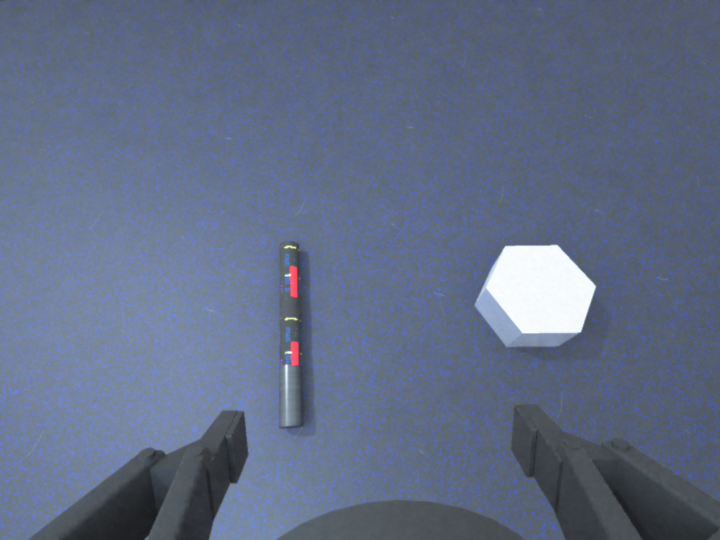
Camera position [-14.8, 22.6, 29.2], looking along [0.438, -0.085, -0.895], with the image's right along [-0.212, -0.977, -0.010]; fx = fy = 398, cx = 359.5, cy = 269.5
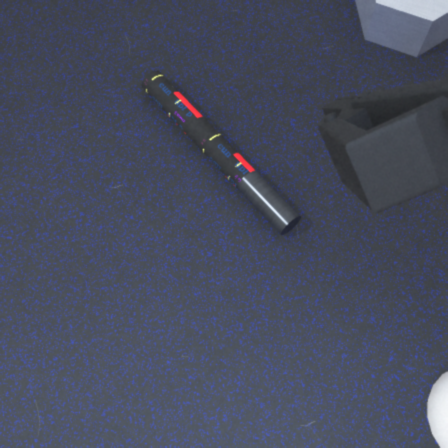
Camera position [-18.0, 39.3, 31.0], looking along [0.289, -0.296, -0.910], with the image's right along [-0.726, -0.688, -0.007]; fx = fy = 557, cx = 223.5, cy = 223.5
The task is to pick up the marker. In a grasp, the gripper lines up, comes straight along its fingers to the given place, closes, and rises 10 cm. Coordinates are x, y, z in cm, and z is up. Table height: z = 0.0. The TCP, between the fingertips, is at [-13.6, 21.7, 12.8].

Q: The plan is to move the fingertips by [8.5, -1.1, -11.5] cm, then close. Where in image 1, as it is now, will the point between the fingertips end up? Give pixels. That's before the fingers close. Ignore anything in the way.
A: [362, 318]

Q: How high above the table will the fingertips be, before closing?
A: 1.3 cm

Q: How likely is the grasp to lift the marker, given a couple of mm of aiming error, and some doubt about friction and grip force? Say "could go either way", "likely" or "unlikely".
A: unlikely
